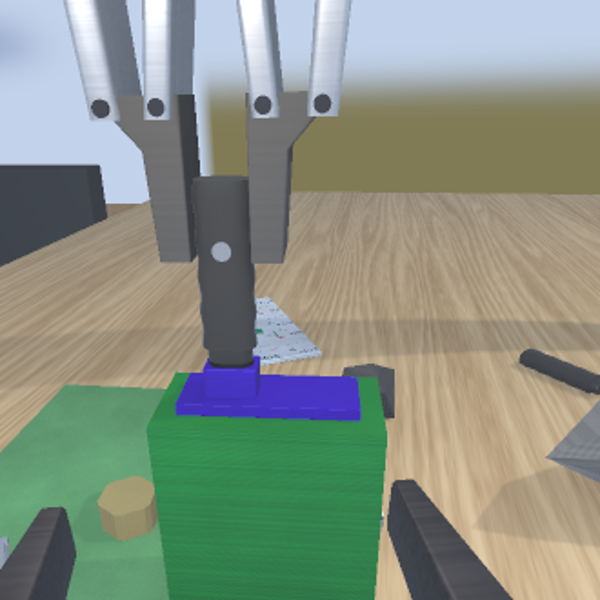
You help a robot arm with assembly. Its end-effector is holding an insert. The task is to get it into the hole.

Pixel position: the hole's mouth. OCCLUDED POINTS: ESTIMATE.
(231, 361)

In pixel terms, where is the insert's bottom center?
(230, 358)

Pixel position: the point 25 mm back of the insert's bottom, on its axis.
(227, 287)

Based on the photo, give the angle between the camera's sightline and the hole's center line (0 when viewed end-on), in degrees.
63

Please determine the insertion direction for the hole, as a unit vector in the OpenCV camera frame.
[0.02, 0.91, 0.40]

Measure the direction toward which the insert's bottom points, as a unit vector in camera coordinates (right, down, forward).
[0.02, 0.91, 0.41]

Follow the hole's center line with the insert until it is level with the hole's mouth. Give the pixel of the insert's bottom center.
(231, 365)

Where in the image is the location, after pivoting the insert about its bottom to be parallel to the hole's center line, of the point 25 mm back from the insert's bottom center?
(226, 287)

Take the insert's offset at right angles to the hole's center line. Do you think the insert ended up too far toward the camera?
Yes

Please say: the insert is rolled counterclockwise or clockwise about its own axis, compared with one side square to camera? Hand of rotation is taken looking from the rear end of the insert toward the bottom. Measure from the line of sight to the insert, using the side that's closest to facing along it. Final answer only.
Clockwise

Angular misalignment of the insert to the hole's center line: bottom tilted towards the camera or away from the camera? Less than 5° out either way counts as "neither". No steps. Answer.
neither

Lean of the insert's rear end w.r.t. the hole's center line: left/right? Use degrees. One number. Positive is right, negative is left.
0
